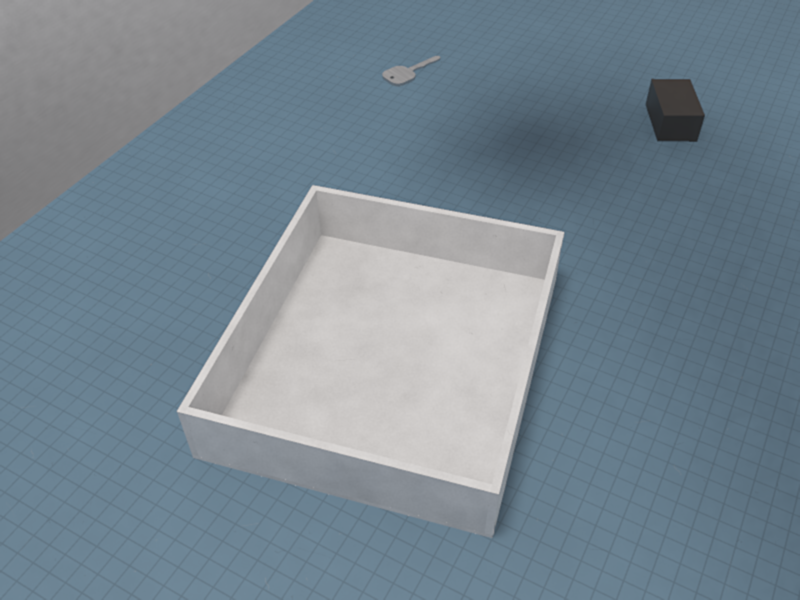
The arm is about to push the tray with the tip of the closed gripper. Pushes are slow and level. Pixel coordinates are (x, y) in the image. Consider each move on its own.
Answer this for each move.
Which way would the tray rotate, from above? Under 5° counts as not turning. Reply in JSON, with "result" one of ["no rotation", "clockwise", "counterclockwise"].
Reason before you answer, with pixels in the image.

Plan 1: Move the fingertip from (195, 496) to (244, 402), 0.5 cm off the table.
Center of mass: (390, 347)
Looking along the push, its line passes 6.8 cm left of the center of mass.
Pushing on the left turns it clockwise.
Answer: {"result": "clockwise"}

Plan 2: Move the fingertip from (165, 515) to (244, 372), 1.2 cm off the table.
Center of mass: (390, 347)
Looking along the push, its line passes 7.2 cm left of the center of mass.
Pushing on the left turns it clockwise.
Answer: {"result": "clockwise"}

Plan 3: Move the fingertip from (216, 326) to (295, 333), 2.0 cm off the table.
Center of mass: (390, 347)
Looking along the push, its line passes 0.2 cm right of the center of mass.
That leaves almost no lever to turn it.
Answer: {"result": "no rotation"}

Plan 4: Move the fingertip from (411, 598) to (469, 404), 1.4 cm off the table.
Center of mass: (390, 347)
Looking along the push, its line passes 5.3 cm right of the center of mass.
Pushing on the right turns it counterclockwise.
Answer: {"result": "counterclockwise"}

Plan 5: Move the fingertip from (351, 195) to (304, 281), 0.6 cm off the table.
Center of mass: (390, 347)
Looking along the push, its line passes 7.0 cm right of the center of mass.
Pushing on the right turns it counterclockwise.
Answer: {"result": "counterclockwise"}

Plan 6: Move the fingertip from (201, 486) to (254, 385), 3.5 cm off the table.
Center of mass: (390, 347)
Looking along the push, its line passes 5.3 cm left of the center of mass.
Pushing on the left turns it clockwise.
Answer: {"result": "clockwise"}

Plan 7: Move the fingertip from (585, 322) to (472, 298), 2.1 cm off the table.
Center of mass: (390, 347)
Looking along the push, its line passes 4.2 cm right of the center of mass.
Pushing on the right turns it counterclockwise.
Answer: {"result": "counterclockwise"}

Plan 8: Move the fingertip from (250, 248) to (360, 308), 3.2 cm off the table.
Center of mass: (390, 347)
Looking along the push, its line passes 0.1 cm right of the center of mass.
That leaves almost no lever to turn it.
Answer: {"result": "no rotation"}
